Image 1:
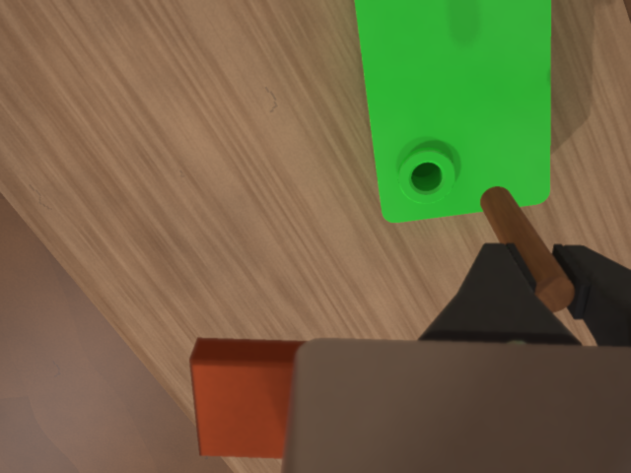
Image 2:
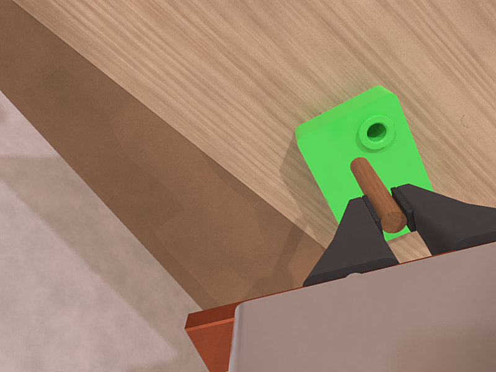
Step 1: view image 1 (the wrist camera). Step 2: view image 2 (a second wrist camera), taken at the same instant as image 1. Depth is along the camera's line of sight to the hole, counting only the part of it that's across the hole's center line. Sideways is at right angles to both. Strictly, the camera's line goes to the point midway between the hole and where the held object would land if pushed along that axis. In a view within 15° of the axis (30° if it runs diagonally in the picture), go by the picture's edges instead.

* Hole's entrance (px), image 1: (427, 177)
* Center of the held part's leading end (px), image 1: (495, 200)
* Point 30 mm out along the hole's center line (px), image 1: (442, 219)
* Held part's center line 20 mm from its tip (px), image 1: (515, 234)
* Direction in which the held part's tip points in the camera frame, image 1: [0.04, -0.44, 0.90]
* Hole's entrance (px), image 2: (377, 133)
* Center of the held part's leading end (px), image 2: (359, 165)
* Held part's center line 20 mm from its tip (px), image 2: (371, 186)
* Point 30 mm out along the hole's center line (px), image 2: (397, 155)
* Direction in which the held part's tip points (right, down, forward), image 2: [0.04, -0.44, 0.90]
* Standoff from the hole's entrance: 24 mm
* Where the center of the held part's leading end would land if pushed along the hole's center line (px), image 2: (348, 147)
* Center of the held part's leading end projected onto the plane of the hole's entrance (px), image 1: (477, 170)
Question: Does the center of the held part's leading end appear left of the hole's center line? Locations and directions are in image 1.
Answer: No
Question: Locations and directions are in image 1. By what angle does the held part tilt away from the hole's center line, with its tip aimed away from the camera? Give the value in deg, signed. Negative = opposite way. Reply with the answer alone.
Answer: 0.0
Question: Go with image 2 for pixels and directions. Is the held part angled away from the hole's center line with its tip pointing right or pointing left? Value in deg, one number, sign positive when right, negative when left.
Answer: 0.0
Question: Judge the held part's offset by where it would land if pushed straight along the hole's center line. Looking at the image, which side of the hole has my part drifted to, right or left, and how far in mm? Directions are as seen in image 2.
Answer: Left, 13 mm
